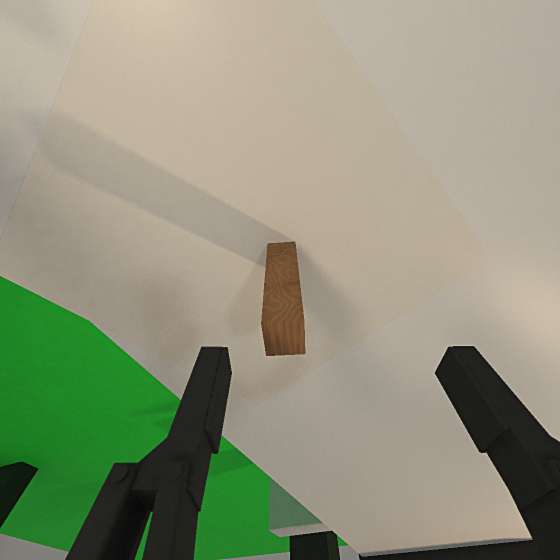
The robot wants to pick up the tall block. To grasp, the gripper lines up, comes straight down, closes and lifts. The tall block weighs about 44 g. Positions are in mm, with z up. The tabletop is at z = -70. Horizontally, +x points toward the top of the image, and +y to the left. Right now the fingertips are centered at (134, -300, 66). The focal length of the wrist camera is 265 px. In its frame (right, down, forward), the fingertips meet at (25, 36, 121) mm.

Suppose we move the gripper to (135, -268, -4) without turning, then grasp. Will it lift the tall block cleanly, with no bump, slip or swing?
No
